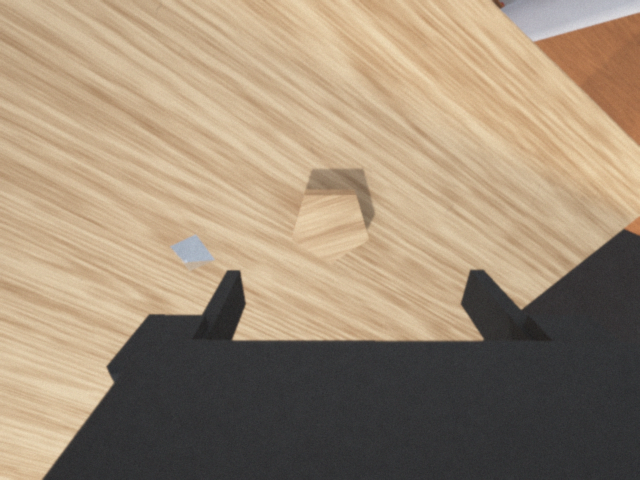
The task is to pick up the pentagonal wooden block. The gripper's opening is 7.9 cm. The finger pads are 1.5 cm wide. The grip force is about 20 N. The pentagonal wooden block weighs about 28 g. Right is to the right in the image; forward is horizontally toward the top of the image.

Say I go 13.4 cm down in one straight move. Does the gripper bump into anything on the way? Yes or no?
No
